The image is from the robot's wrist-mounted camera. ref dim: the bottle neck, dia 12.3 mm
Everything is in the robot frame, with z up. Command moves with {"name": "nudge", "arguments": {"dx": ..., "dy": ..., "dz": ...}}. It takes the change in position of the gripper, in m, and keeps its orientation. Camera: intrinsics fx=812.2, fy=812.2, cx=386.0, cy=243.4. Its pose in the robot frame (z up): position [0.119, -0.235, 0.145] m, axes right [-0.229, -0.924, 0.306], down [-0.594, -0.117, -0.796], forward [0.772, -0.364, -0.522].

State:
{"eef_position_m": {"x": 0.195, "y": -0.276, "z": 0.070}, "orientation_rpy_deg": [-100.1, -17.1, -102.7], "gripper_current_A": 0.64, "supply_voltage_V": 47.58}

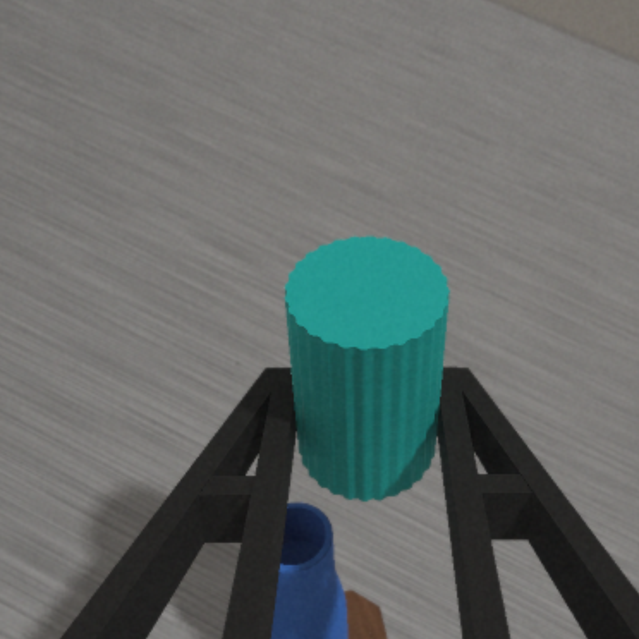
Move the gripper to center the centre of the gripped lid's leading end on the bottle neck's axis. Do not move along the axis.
{"name": "nudge", "arguments": {"dx": 0.002, "dy": 0.011, "dz": -0.003}}
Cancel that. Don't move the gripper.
{"name": "nudge", "arguments": {"dx": 0.000, "dy": 0.000, "dz": 0.000}}
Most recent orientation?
[-100.1, -17.1, -102.7]
